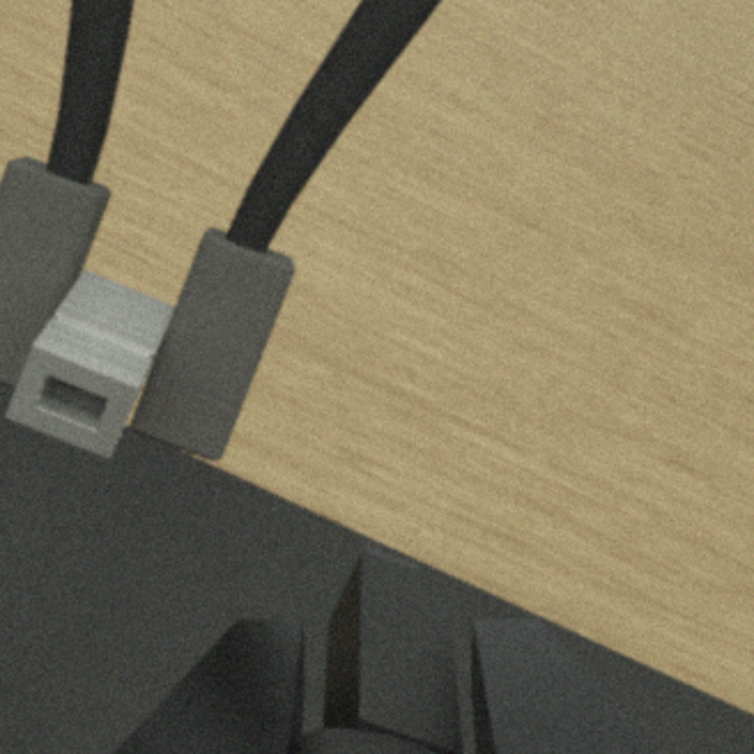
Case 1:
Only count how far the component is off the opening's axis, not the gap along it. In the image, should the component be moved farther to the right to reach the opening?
No
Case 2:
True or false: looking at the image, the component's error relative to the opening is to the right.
True
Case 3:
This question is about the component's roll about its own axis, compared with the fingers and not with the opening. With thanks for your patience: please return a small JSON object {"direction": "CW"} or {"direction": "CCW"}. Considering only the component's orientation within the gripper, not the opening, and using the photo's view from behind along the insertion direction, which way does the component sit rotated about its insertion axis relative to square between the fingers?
{"direction": "CW"}
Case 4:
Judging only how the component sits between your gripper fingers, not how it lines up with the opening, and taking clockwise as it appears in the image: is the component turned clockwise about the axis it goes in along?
Yes
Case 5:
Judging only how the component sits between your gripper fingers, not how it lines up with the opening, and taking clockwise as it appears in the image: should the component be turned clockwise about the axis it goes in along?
No
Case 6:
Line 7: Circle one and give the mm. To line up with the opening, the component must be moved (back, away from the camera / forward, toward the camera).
Forward, toward the camera, 6.7 mm
